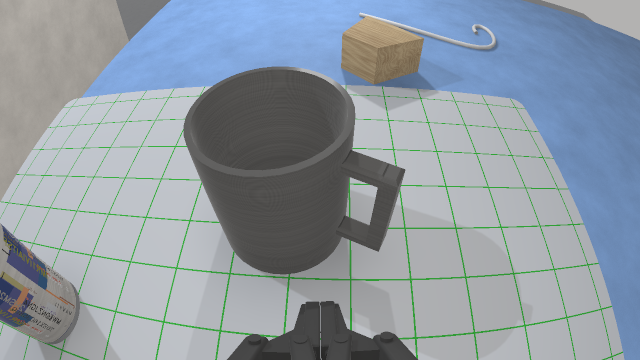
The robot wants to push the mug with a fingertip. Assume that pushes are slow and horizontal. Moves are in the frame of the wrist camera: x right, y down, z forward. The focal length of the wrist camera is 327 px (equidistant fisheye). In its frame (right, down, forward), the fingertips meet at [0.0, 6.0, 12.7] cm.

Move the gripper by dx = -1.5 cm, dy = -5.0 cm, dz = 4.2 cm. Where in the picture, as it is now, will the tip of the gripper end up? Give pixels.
[291, 198]

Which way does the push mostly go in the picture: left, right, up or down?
up

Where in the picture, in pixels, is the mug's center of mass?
[287, 185]

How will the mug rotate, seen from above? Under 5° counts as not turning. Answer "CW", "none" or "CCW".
none

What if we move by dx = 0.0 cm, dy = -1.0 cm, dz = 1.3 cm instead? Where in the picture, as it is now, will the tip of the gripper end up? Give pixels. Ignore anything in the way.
[320, 290]

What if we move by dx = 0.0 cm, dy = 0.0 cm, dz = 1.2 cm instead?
[320, 312]
